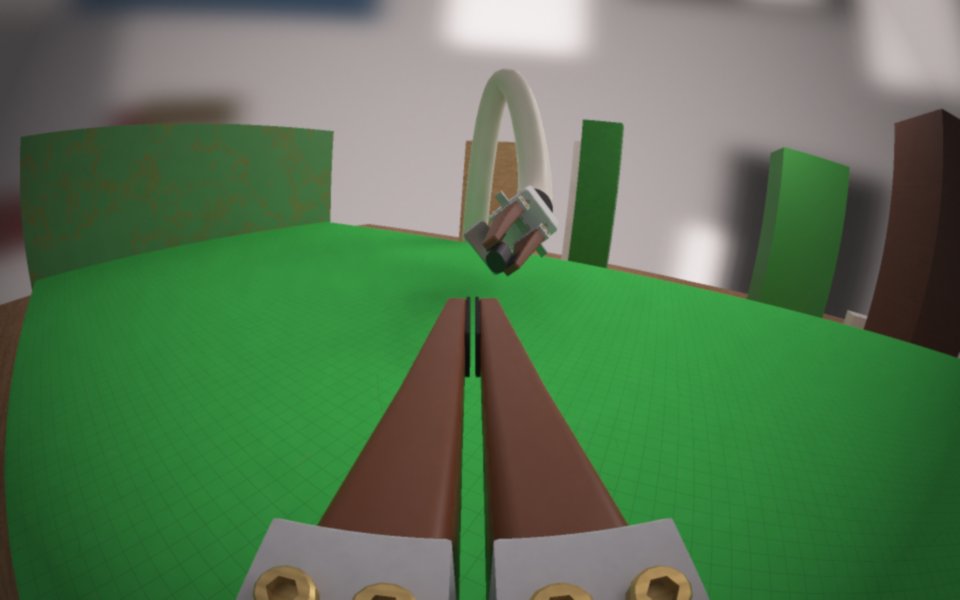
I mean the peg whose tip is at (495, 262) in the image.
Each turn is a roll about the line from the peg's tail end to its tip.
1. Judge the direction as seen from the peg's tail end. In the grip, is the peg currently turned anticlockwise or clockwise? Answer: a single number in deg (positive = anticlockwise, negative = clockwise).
7.9
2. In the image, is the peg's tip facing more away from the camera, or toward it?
Toward
